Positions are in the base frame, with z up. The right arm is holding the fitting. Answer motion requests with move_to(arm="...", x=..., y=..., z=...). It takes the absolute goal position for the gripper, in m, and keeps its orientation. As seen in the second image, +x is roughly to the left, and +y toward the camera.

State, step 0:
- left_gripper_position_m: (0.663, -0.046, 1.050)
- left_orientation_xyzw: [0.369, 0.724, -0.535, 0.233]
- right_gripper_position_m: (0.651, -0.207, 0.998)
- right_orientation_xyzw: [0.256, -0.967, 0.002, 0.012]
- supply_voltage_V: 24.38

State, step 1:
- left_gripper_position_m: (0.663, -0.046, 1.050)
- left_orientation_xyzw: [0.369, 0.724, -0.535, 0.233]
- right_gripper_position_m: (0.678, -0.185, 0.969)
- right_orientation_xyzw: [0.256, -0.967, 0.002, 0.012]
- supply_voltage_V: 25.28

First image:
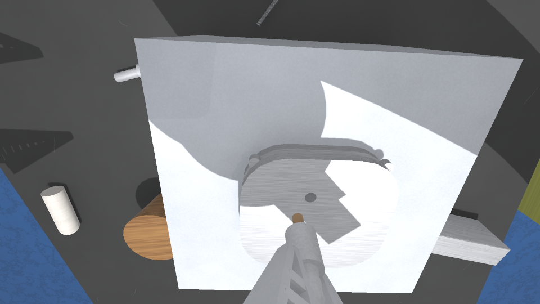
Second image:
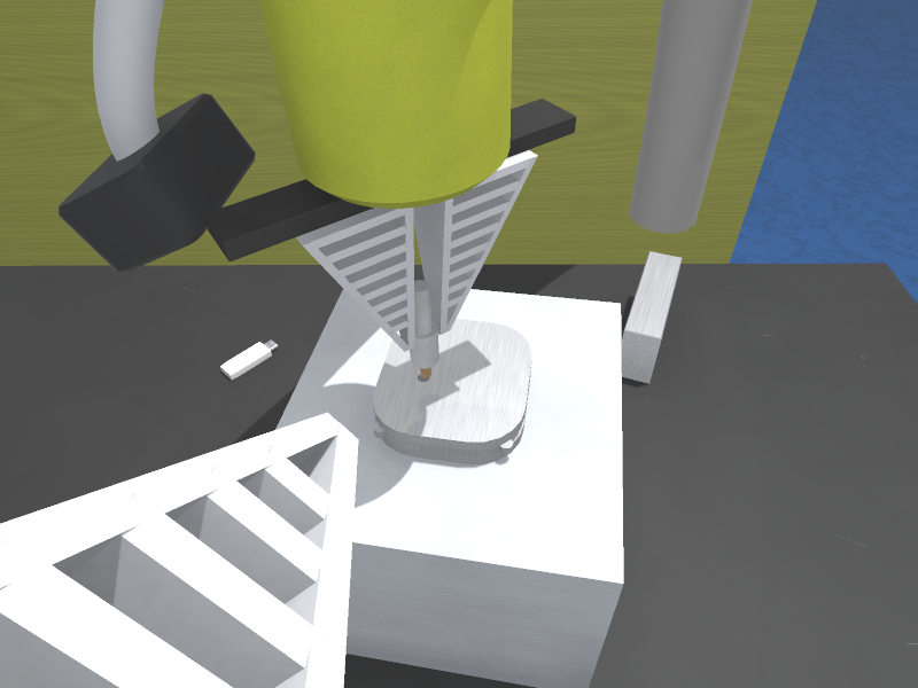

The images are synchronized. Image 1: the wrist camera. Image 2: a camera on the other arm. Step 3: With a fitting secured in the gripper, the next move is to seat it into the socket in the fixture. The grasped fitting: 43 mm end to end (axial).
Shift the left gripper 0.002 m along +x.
move_to(arm="left", x=0.665, y=-0.046, z=1.050)
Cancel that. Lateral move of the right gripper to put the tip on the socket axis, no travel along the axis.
move_to(arm="right", x=0.679, y=-0.192, z=0.969)
